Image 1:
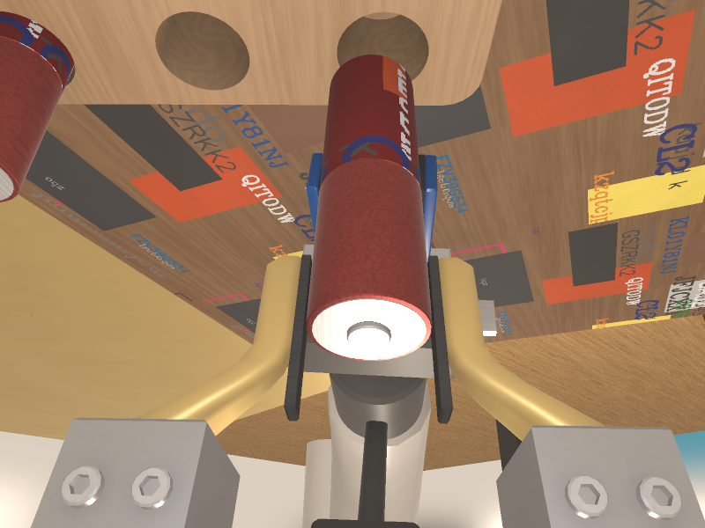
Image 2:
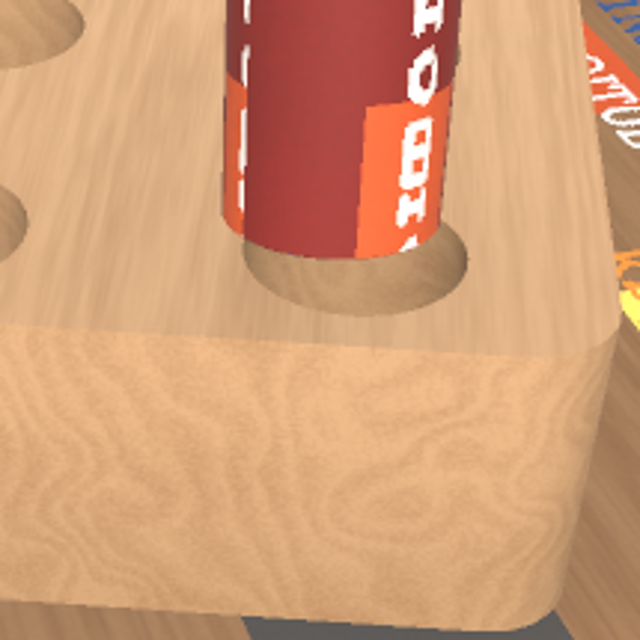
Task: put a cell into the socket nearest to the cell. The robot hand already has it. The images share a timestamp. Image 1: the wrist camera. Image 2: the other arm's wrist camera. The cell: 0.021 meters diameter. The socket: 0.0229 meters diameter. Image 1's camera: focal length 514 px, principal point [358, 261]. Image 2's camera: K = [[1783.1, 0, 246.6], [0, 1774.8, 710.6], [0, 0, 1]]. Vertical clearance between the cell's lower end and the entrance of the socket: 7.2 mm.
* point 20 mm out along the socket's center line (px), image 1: [383, 111]
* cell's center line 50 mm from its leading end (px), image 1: [369, 241]
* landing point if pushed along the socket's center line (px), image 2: [326, 282]
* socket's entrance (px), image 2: [355, 252]
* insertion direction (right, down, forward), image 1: [0.01, -0.86, 0.51]
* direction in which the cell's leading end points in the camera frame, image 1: [0.02, -0.78, 0.63]
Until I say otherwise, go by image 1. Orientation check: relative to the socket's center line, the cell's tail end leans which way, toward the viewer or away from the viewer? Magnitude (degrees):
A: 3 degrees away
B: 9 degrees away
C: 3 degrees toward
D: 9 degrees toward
D
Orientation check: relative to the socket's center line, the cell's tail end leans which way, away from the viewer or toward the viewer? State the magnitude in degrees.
toward, 9 degrees
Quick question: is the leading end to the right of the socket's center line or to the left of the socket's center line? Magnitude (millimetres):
left, 3 mm
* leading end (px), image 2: [330, 217]
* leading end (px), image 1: [371, 92]
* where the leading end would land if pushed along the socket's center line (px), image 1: [371, 73]
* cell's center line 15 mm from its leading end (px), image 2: [340, 59]
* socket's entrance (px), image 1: [382, 54]
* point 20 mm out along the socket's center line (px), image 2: [371, 64]
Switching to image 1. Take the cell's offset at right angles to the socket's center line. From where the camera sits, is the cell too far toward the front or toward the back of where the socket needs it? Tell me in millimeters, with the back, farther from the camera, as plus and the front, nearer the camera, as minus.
+6 mm
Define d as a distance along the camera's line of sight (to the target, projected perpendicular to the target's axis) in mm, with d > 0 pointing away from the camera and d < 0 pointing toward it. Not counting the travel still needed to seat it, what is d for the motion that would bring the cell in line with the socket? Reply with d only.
-6
